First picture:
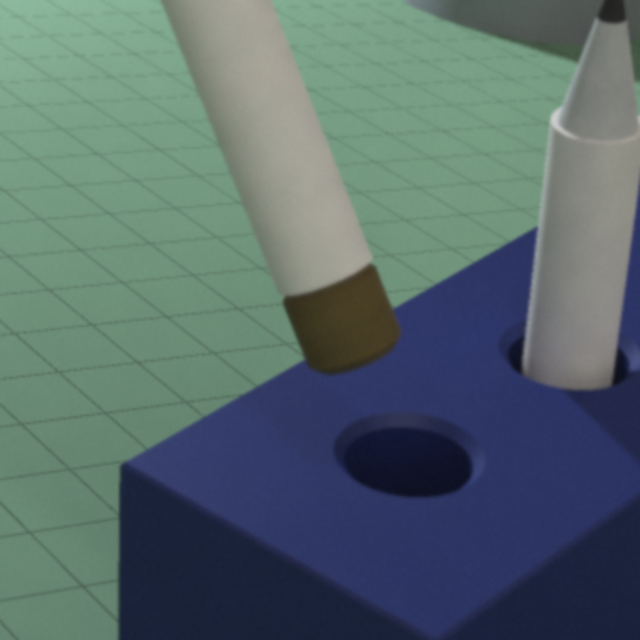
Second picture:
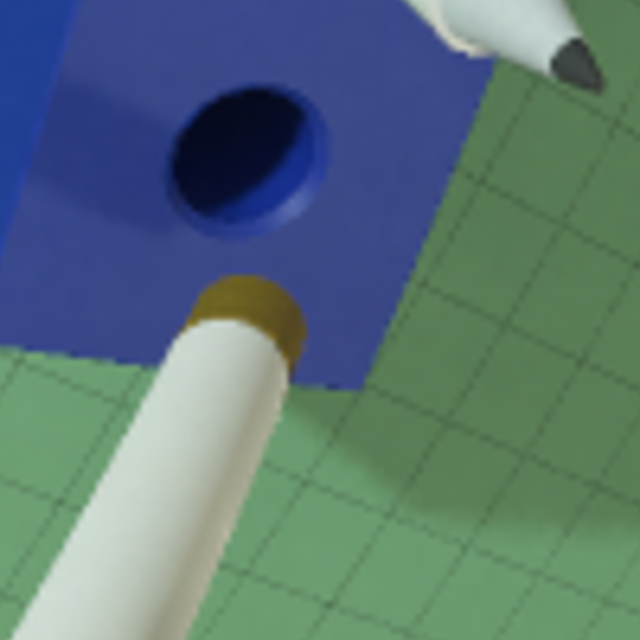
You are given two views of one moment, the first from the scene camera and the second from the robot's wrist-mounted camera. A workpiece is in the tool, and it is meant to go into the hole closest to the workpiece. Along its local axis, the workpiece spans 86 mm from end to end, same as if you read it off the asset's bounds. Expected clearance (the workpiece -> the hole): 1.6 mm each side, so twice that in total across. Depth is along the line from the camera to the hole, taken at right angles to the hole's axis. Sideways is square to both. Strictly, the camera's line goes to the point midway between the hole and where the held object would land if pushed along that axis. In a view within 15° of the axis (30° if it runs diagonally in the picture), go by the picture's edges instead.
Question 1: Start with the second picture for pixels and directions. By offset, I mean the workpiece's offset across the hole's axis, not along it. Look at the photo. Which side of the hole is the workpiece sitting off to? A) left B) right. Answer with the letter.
A
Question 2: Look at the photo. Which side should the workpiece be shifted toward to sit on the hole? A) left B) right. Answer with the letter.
B
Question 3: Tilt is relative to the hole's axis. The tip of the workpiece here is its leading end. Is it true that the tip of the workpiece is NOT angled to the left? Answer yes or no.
yes
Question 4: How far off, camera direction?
4 mm too far from the camera.
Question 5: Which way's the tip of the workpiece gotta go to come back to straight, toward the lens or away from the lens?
Toward
